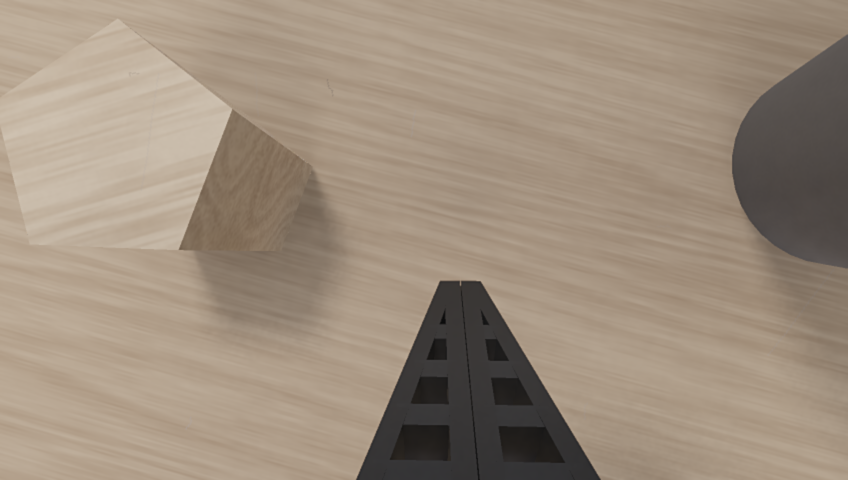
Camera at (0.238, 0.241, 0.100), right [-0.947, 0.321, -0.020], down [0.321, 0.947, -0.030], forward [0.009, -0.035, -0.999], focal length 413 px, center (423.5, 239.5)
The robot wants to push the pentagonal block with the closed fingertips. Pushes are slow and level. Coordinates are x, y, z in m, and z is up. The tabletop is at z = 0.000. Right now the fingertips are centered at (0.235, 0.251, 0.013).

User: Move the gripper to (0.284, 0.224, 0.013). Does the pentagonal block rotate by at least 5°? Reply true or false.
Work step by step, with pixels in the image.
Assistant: The push goes from (459, 292) to (200, 245).
In the image, it goes mostly left.
The center of mass is at (191, 171). Projected to the push's height, it's at (212, 178).
The push's line passes below the center of mass.
Pushing left, below the center of mass, turns it clockwise.
Answer: true

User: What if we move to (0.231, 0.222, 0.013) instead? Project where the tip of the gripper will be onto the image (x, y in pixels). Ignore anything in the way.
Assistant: (433, 157)

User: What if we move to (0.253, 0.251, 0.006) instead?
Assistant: (383, 315)

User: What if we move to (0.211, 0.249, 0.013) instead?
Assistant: (567, 247)

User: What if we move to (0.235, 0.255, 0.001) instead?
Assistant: (461, 302)
